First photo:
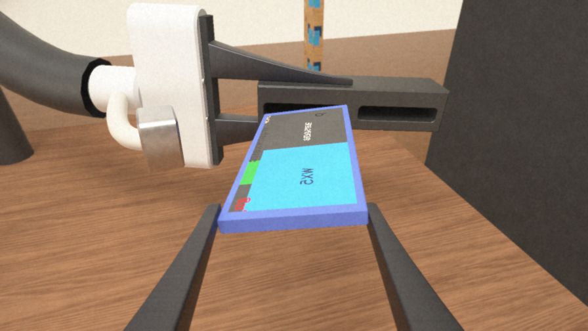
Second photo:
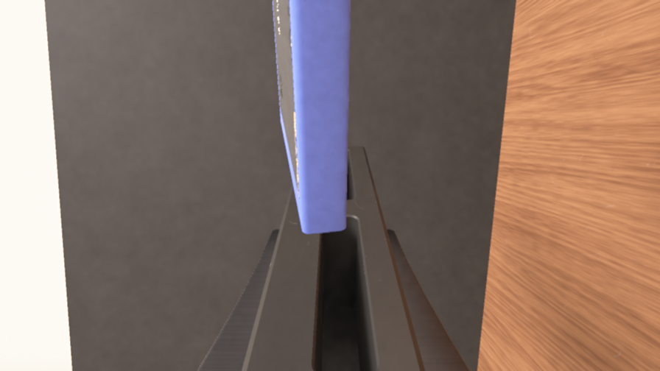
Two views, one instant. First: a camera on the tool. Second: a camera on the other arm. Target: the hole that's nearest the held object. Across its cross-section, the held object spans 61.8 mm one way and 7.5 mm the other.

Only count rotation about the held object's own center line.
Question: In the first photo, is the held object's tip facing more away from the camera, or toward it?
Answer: Away
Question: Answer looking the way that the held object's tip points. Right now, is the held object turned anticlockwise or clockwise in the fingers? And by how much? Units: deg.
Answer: Anticlockwise, 8°
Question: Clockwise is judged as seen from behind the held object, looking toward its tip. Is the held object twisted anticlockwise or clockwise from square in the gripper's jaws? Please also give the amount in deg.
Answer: Anticlockwise, 8°
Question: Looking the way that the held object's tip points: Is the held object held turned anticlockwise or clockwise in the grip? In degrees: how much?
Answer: Anticlockwise, 8°
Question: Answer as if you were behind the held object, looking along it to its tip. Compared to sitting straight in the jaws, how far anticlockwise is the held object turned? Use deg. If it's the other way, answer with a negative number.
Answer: 8
